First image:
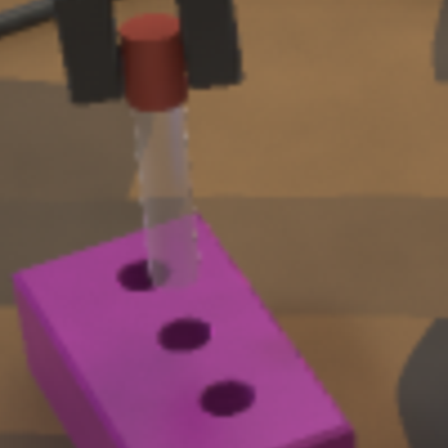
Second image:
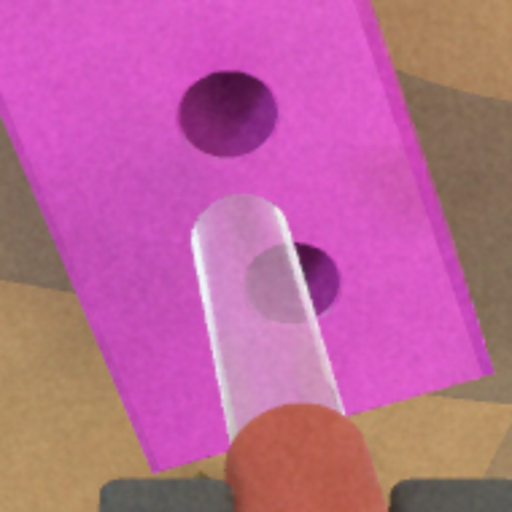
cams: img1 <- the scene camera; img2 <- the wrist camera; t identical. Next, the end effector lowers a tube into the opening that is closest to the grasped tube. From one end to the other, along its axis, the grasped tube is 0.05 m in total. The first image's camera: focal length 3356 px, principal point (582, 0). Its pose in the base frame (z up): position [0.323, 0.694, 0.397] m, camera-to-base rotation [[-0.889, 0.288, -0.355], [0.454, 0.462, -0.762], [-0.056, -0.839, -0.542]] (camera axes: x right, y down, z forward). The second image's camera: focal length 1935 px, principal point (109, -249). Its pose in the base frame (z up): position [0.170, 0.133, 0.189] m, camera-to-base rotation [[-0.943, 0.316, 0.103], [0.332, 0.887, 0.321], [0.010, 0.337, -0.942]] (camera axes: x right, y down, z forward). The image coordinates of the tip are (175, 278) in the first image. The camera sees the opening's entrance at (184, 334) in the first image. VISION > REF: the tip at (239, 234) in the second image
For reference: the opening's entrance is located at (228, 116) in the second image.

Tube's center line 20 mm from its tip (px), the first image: (165, 179)
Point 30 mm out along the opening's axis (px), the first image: (163, 200)
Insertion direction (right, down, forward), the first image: [0.06, 0.84, 0.54]
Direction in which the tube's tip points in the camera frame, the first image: [0.03, 0.90, 0.44]
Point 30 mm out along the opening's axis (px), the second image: (252, 303)
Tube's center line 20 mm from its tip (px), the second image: (268, 351)
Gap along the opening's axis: 15.2 mm
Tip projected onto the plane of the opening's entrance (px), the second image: (228, 145)
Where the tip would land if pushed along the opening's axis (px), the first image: (185, 345)
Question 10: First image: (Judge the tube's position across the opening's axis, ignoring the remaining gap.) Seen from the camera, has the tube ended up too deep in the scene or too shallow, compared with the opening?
Too shallow
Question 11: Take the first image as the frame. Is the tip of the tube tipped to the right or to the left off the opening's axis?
Left
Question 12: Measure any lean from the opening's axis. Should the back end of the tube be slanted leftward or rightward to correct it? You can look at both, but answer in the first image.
It should be slanted leftward.
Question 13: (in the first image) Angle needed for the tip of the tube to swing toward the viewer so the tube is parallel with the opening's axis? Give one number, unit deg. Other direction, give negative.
-6
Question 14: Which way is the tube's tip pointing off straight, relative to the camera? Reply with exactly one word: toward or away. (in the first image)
toward
